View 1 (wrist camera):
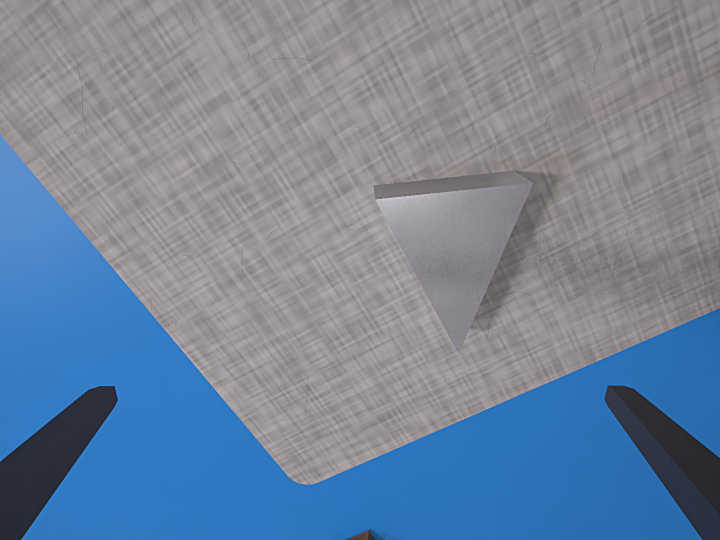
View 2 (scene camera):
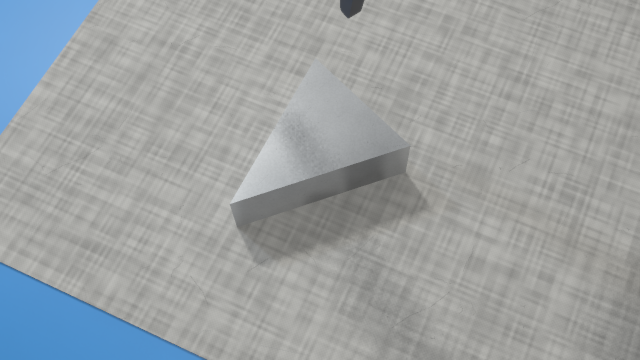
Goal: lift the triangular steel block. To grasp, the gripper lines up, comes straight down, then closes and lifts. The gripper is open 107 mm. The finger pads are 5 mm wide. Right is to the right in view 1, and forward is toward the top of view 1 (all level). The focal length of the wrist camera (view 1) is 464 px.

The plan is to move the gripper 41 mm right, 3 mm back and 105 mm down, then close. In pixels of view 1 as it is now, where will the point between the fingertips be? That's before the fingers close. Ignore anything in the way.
(456, 244)

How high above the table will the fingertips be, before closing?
18 mm

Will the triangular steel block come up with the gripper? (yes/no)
yes

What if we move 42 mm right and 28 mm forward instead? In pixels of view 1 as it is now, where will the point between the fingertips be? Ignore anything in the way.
(575, 274)

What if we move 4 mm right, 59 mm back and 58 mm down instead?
(370, 422)

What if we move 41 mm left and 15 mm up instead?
(142, 442)
